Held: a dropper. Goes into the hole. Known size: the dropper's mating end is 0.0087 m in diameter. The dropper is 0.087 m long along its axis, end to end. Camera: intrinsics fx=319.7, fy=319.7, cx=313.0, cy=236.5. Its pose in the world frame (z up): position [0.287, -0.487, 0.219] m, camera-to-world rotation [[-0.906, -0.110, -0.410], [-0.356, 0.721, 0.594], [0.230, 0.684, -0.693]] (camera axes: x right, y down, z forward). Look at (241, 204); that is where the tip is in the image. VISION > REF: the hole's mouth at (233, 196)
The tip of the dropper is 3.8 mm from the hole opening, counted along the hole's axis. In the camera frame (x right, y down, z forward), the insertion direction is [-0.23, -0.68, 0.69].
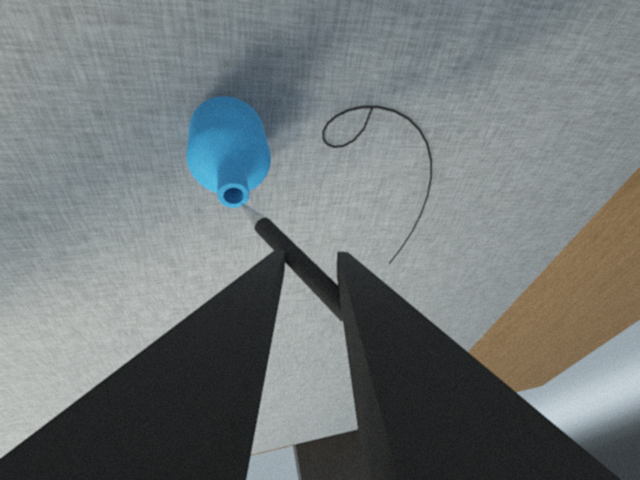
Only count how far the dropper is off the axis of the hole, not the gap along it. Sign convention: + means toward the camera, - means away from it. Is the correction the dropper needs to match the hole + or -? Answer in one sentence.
The correction is +.

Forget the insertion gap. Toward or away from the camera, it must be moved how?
Toward the camera

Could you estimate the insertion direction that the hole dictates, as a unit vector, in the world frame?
[0.00, 0.00, -1.00]

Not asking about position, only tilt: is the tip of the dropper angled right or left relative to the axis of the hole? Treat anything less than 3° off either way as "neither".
Left

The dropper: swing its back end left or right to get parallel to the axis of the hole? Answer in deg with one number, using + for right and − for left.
-25

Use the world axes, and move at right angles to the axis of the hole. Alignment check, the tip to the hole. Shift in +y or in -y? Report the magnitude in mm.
1.7 mm -y

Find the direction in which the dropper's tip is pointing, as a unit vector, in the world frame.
[0.39, 0.15, -0.91]
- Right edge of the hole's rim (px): (244, 195)
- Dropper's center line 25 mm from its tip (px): (266, 228)
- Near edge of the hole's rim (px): (232, 187)
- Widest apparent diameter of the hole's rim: 21 px
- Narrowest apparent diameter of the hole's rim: 16 px
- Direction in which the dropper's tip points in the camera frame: [-0.62, -0.55, 0.56]
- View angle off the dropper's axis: 43°
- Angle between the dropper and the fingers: 46°
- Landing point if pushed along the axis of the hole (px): (241, 199)
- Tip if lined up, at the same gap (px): (234, 200)
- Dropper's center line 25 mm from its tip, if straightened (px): (245, 235)
